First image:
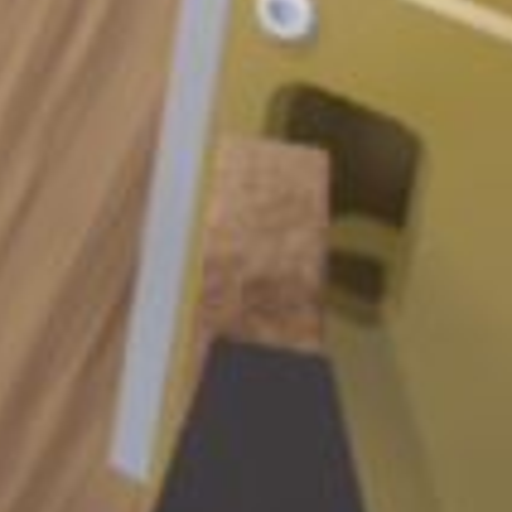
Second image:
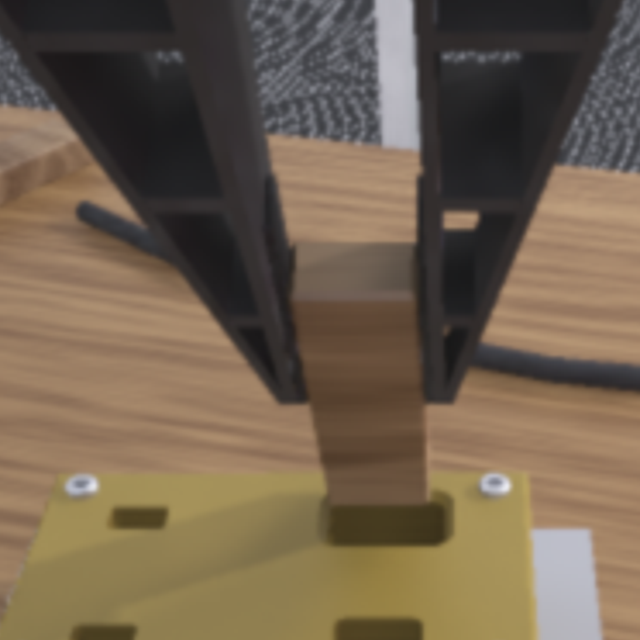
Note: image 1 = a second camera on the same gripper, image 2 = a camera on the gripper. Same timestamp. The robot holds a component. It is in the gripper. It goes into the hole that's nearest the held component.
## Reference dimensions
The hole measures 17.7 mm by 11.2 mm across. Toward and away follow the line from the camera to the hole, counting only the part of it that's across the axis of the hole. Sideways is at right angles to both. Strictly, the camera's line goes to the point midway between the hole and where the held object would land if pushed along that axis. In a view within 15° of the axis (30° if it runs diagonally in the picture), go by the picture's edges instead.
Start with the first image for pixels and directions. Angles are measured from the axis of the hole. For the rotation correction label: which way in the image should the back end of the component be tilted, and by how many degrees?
Left, 20°
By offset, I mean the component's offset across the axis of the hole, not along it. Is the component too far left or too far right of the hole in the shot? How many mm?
Left, 4 mm
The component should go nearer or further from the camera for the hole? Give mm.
Nearer, 2 mm.
